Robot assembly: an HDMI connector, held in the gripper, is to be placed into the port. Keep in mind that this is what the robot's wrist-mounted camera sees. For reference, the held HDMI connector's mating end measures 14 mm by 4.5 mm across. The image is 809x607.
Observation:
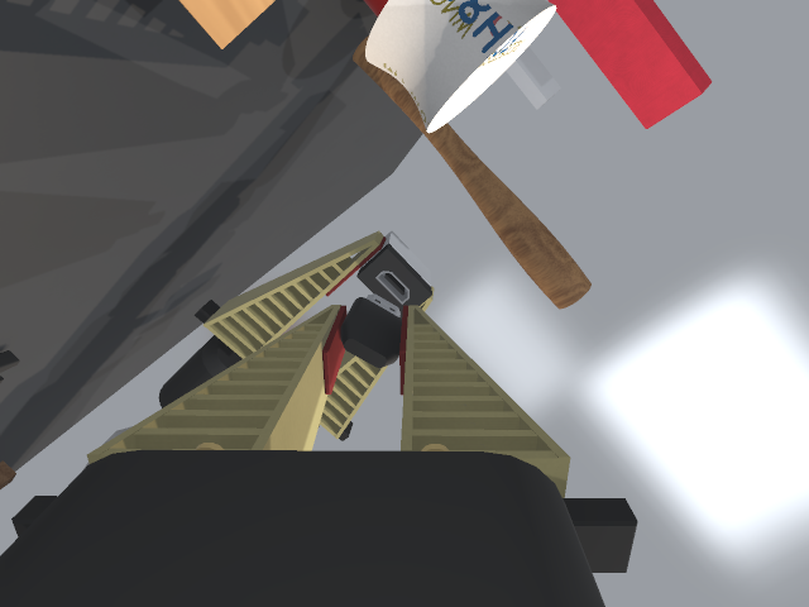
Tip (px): (384, 304)
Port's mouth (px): (394, 286)
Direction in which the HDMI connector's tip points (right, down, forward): [0.10, -0.44, 0.89]
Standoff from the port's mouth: 24.4 mm
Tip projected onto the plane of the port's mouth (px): (387, 284)
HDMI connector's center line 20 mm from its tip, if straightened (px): (380, 326)
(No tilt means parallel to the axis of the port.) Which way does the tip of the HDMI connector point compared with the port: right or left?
Right
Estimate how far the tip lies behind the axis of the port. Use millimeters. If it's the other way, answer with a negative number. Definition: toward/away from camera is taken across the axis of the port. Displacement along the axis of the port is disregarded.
-0.2
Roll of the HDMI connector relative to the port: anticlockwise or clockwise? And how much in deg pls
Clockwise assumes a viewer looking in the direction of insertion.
16° anticlockwise
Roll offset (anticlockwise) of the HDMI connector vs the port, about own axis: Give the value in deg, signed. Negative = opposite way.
+16
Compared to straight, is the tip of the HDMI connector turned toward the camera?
Yes
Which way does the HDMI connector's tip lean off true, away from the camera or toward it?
Toward
